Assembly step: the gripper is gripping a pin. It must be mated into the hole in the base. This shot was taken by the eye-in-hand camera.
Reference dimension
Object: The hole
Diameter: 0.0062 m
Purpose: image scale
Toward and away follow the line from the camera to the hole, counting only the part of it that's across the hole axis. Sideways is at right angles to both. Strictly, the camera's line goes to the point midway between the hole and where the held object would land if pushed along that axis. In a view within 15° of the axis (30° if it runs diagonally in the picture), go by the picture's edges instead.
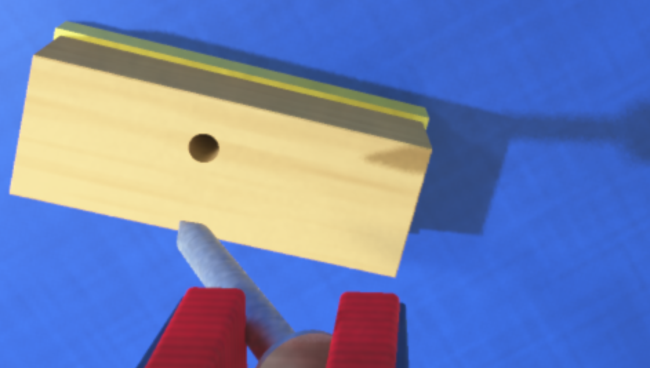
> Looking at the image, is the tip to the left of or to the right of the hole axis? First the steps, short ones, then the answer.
Tip at (181, 222), hole at (203, 148)
Gap along the axis ≈ 41.9 mm
Pushed straight in, it lands at (209, 148)
Its miss has a component of 5.0 px to the right
Scale that way ≈ 5.04 px/mm
Offset = 5.0 / 5.04 = 1.0 mm
Final answer: right
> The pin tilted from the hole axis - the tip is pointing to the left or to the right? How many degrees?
left, 19°
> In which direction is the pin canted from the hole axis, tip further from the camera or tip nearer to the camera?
further
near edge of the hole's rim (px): (209, 134)
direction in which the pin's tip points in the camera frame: [-0.43, -0.25, 0.87]
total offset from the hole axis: 1.1 mm
